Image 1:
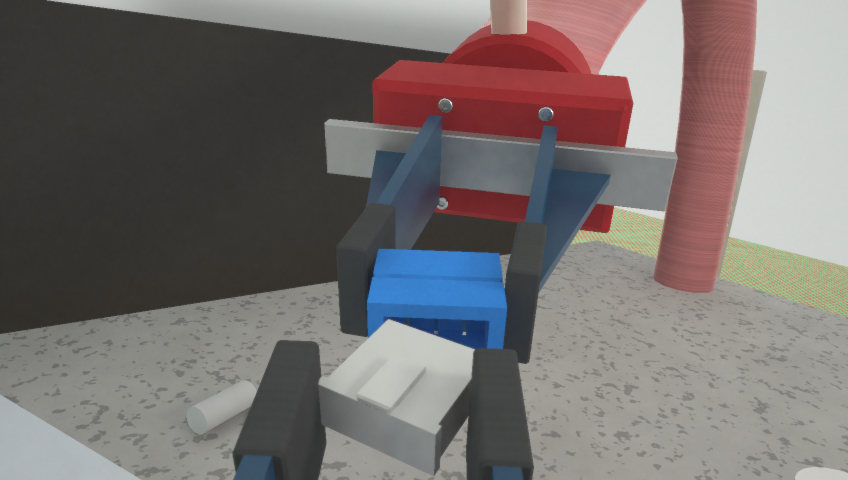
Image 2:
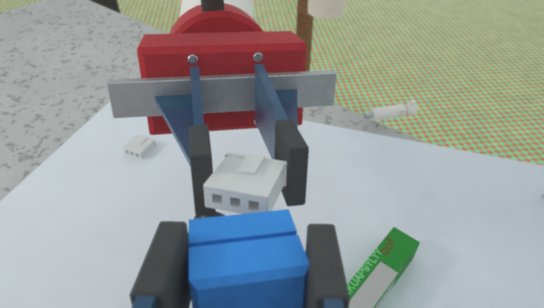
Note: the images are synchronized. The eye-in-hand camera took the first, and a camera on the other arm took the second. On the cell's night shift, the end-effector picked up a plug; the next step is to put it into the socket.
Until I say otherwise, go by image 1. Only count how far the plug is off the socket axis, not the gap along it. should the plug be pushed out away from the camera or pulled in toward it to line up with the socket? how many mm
pushed out away from the camera, 4.4 mm
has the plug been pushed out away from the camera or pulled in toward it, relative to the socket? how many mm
pulled in toward the camera, 4.4 mm
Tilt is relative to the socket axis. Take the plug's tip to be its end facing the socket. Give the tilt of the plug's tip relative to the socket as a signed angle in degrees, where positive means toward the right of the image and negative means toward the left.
+27°
